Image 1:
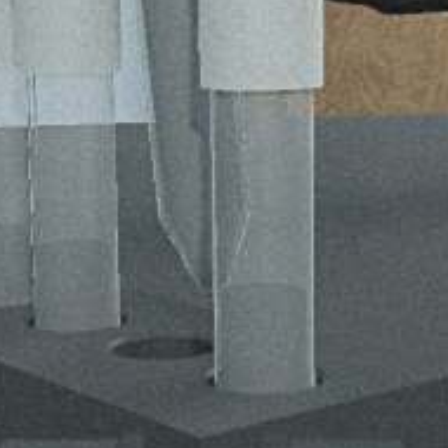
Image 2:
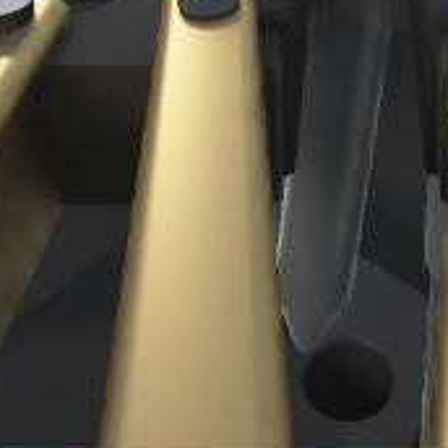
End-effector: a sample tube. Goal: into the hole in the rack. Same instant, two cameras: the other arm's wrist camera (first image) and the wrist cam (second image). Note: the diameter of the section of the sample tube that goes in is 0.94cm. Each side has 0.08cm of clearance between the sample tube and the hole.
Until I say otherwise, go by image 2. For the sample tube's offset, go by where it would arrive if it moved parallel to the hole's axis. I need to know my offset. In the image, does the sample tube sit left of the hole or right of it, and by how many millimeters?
Left of it, 5.4 mm
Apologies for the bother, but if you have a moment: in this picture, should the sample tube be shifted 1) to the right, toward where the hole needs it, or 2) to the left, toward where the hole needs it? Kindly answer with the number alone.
1
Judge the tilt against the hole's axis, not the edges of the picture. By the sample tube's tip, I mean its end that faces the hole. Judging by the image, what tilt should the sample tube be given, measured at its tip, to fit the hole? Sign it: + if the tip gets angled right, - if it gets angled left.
5°
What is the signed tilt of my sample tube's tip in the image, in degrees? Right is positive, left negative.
-5°
